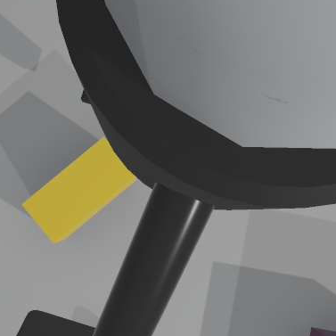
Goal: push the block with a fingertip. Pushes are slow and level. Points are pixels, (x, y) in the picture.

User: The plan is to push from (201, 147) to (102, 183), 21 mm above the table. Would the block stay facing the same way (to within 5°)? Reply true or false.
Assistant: true
